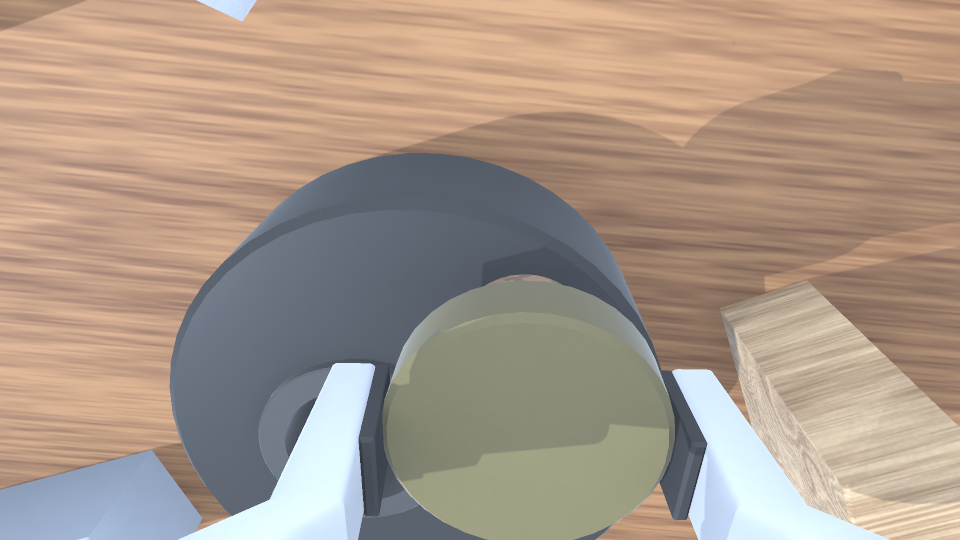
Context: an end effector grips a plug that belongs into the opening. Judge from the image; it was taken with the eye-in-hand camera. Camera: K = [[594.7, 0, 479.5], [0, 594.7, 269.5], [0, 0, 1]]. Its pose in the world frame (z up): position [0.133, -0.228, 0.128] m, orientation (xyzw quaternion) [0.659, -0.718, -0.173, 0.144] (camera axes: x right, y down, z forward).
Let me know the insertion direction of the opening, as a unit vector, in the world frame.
[0.00, 0.00, -1.00]

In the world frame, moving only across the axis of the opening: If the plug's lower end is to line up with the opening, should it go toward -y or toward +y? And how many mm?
36.5 mm +y

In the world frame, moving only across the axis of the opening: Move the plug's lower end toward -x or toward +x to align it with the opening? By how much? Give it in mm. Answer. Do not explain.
25.9 mm -x

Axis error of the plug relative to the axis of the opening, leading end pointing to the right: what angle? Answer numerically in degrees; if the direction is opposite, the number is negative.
2.4

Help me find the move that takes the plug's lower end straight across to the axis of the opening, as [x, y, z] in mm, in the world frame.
[-25.9, 36.5, 0.0]

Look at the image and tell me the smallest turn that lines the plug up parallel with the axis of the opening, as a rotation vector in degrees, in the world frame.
[2, -1, 0]

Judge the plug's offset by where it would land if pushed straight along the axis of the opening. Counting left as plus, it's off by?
-29.5 mm

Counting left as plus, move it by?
29.5 mm

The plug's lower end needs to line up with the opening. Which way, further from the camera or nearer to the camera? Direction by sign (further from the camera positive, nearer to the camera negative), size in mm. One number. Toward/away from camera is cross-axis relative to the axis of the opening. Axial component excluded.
33.7

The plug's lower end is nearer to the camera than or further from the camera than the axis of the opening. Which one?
Nearer
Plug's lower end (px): (524, 333)
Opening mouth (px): (356, 448)
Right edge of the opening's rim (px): (427, 457)
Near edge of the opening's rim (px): (360, 391)
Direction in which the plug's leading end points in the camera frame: [0.06, -0.42, 0.90]

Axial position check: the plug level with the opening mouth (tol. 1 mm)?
Yes
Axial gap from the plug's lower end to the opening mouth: 0.7 mm
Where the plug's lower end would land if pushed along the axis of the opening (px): (524, 331)
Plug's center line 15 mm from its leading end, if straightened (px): (528, 382)
